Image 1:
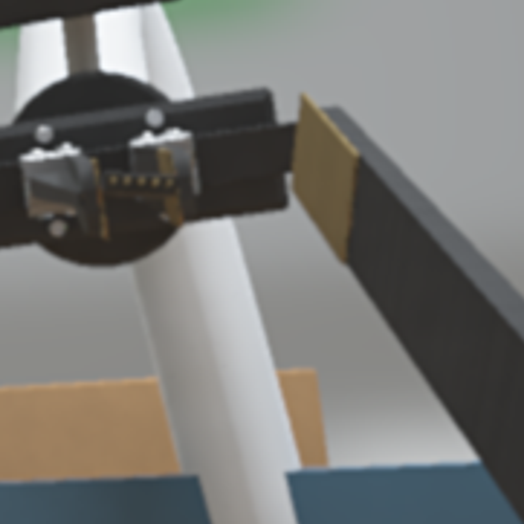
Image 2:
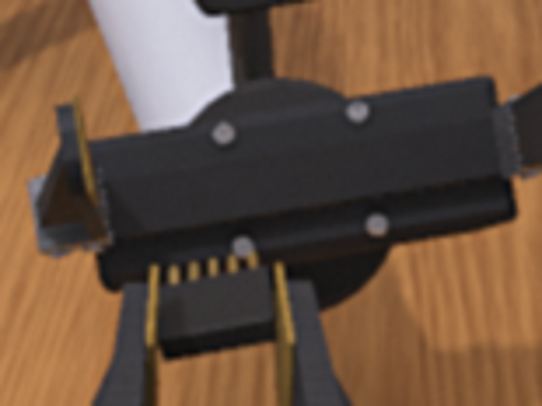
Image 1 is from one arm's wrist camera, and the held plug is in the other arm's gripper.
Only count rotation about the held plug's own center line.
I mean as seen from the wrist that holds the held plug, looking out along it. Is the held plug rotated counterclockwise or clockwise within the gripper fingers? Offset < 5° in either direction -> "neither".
Counterclockwise
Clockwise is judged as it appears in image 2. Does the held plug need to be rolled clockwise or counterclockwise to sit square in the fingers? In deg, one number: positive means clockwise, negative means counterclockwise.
+11
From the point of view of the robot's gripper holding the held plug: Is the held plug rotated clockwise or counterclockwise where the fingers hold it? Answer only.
Counterclockwise
